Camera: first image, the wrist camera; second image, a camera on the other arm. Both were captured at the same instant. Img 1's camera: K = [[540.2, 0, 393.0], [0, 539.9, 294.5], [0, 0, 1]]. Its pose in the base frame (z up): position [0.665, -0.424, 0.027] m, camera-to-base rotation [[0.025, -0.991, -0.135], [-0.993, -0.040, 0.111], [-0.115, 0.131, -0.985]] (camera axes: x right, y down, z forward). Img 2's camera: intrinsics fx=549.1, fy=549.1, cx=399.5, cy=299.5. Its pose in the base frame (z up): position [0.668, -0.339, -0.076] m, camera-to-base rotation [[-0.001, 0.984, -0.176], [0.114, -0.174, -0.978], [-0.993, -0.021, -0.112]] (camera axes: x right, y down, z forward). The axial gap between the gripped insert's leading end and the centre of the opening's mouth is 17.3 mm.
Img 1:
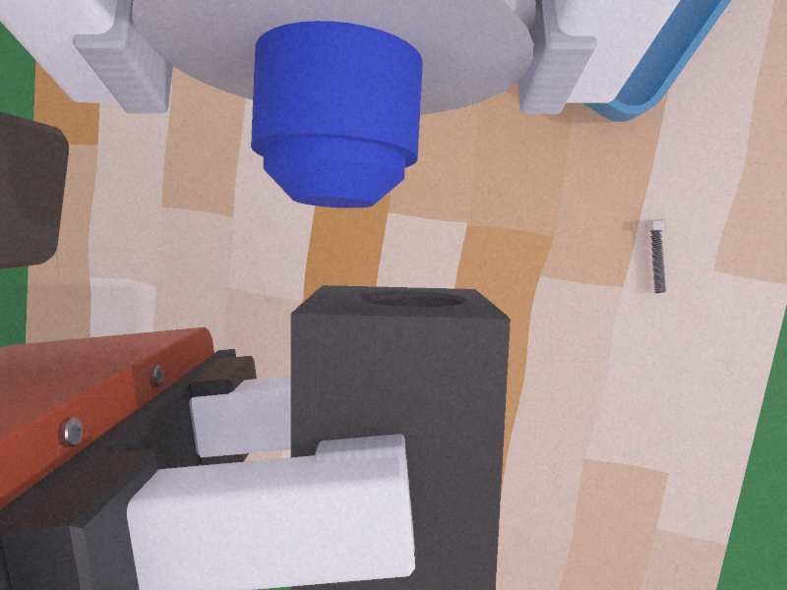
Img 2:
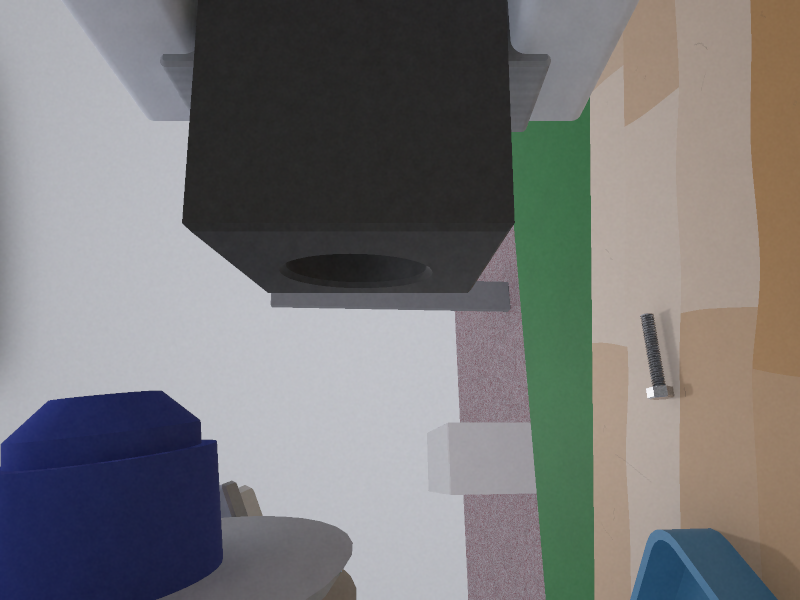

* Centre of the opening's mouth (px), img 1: (412,298)
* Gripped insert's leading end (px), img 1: (333,202)
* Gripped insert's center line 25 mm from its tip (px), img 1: (341,24)
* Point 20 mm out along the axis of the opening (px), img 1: (415,195)
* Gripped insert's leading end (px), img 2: (107,395)
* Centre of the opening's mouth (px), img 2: (356,273)
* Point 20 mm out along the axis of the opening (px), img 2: (354,415)
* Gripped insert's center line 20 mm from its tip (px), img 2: (111,579)
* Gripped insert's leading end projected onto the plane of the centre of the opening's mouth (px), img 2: (120,249)
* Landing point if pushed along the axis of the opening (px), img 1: (332,322)
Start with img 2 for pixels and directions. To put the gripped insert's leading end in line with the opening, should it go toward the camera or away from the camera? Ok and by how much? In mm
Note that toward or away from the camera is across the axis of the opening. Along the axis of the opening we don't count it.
Away, 4.8 mm
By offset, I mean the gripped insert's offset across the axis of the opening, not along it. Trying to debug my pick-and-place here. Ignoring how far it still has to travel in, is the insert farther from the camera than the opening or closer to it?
Closer
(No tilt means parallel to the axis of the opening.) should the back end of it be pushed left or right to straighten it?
left
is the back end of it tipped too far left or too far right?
right
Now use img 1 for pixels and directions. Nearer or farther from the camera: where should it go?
farther
